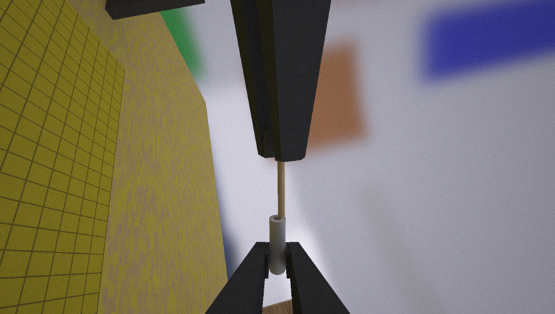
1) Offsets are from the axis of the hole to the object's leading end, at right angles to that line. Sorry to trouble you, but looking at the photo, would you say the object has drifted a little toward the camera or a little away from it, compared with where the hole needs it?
away

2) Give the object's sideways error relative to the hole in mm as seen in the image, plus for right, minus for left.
+2.8 mm

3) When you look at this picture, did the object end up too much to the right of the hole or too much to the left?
right
